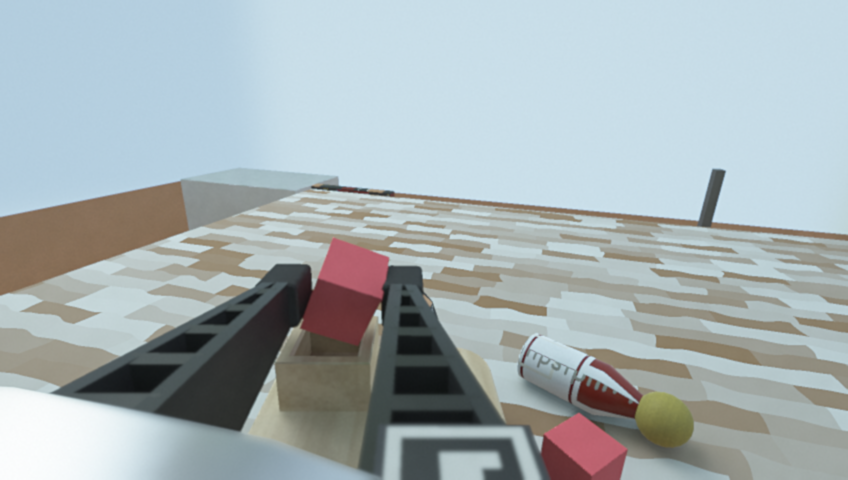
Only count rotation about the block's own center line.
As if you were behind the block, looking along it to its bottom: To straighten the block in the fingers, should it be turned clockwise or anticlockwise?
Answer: Anticlockwise
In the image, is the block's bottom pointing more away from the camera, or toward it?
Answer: Away
